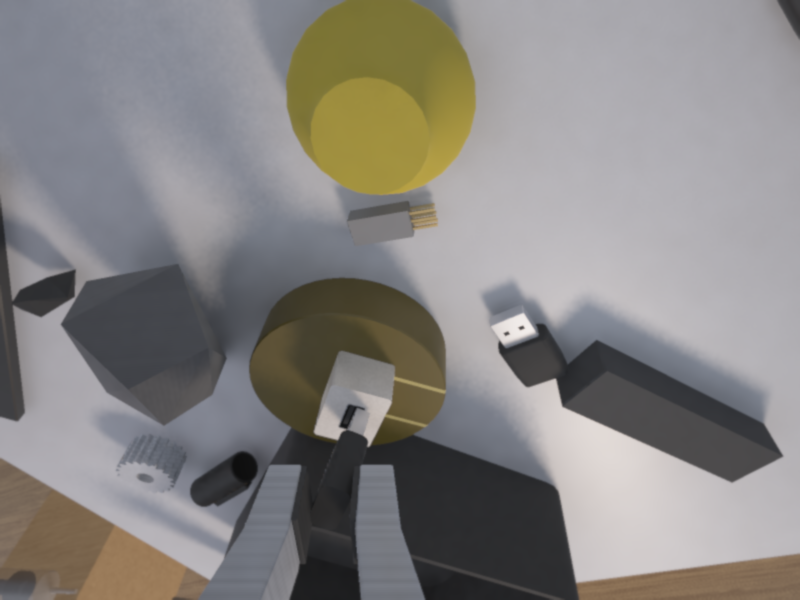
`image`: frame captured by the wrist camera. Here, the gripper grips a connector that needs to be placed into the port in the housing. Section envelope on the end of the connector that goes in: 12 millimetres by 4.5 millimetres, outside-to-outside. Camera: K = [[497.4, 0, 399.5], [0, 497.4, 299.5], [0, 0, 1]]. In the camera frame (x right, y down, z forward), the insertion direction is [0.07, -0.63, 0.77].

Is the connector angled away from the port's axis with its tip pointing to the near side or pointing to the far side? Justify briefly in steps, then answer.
Tip at (358, 422)
30 mm back along its center line: (331, 502)
If it were straight, that would be at (342, 515)
The difference has a component of 8.6 px to the near side
At about 1.86 px/mm, that's 8.6 / 1.86 = 4.6 mm
Its tail end leans asin(4.6 / 30) = 9° that way, so its tip points to the far side
So: Far side

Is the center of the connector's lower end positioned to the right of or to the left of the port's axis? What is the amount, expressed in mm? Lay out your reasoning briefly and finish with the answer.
Tip at (358, 422), port at (351, 417)
Gap along the axis ≈ 1.1 mm
Pushed straight in, it lands at (358, 419)
Its miss has a component of 7.6 px right
Scale that way ≈ 3.17 px/mm
Offset = 7.6 / 3.17 = 2.4 mm
So: Right, 2.4 mm

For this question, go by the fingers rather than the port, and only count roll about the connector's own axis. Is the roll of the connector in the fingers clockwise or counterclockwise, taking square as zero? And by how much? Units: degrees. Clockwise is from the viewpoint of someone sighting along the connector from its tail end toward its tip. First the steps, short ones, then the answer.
Across its tip, its midline runs from (351, 420) to (364, 425)
Square in the fingers, that would run from (351, 421) to (365, 423)
So it's rolled about 20° clockwise
So: Clockwise, 20°

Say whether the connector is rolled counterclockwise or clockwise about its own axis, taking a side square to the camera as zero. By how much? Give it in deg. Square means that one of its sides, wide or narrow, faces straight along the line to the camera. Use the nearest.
Clockwise, 4°

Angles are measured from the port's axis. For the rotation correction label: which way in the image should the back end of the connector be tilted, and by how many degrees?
Right, 7°

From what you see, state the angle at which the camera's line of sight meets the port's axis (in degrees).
54°

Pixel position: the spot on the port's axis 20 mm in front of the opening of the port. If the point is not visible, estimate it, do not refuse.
(340, 475)

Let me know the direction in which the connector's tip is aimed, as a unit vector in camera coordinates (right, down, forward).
[0.16, -0.49, 0.86]

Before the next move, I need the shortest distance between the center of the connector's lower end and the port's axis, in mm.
2.4 mm
